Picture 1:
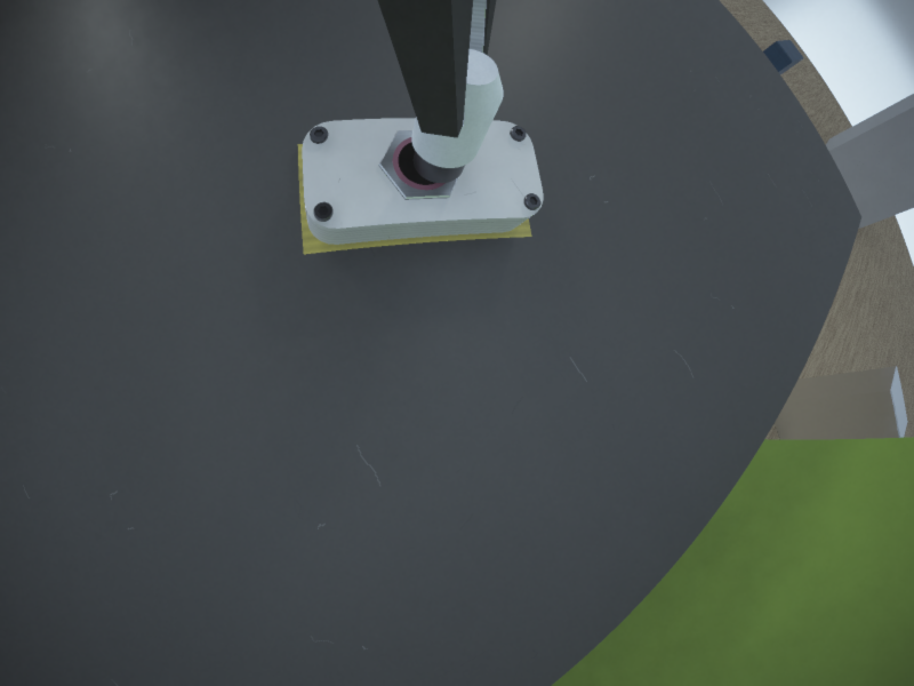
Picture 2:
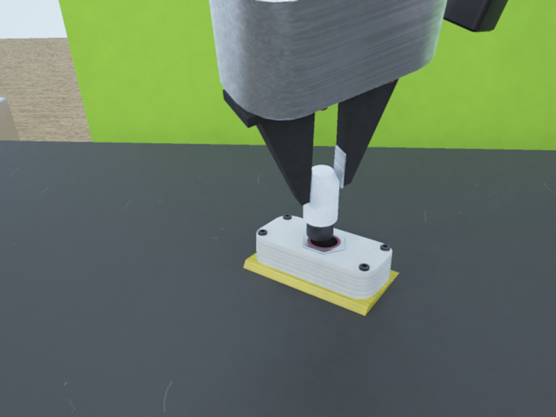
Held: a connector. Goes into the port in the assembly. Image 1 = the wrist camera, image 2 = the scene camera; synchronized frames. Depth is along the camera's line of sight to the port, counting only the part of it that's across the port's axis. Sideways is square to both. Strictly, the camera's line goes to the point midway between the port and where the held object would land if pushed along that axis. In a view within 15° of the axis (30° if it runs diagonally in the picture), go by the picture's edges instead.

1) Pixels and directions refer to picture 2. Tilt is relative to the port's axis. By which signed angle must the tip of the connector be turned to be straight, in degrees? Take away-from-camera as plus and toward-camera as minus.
-8°
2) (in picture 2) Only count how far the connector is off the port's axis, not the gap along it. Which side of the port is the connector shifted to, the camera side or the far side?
The far side, 3.7 mm.
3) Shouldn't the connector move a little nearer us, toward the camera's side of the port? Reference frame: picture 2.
Yes
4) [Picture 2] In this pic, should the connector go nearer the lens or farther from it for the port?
Nearer
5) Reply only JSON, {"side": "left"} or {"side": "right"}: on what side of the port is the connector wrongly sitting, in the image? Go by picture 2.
{"side": "left"}
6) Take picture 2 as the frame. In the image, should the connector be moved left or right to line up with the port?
Right
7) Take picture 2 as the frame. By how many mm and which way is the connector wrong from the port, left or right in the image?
2.7 mm left
